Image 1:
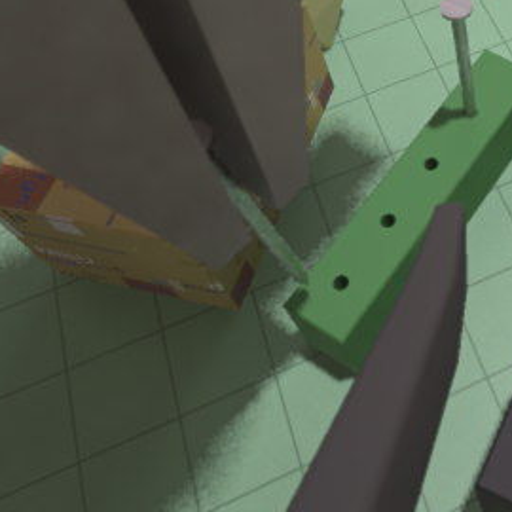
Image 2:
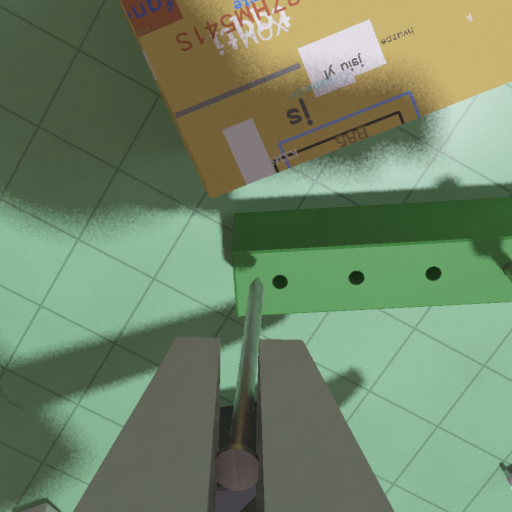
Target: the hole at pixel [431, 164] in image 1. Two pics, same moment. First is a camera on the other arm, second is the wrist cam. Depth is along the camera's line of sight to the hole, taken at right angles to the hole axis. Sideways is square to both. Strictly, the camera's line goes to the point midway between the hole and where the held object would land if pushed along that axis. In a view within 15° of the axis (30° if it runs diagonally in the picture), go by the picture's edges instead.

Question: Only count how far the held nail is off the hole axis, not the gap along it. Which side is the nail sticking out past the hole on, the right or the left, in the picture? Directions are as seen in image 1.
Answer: left

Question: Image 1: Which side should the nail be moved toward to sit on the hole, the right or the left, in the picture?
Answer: right

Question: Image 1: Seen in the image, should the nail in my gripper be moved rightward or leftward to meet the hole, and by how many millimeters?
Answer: Rightward, 31.5 mm

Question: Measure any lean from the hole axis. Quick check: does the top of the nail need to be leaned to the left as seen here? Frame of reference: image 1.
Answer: No.

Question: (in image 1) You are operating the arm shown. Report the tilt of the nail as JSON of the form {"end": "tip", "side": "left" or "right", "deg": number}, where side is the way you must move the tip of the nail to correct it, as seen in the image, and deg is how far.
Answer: {"end": "tip", "side": "left", "deg": 4}

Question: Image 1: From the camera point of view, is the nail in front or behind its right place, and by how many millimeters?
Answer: In front, 17.6 mm

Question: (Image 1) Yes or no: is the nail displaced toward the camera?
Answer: Yes

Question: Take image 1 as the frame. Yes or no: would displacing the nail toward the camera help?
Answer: No
